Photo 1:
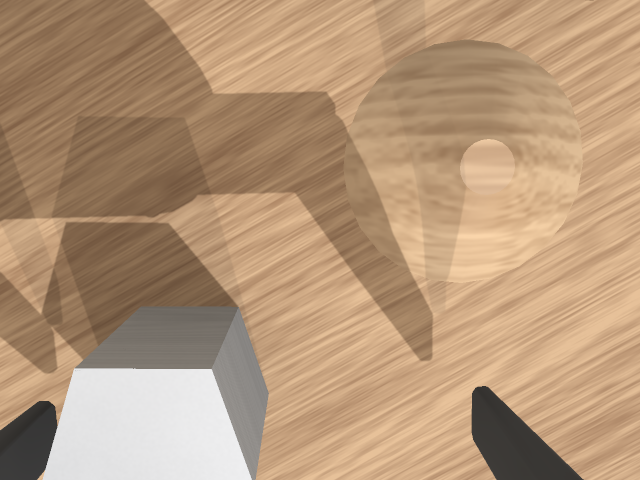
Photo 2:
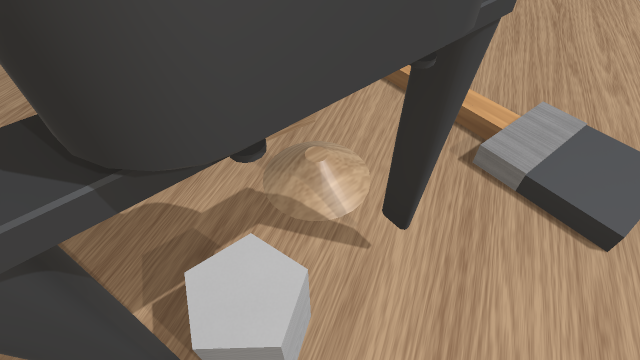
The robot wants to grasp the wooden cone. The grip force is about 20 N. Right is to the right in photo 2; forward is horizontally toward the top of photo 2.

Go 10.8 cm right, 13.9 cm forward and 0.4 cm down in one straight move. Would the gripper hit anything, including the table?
Yes
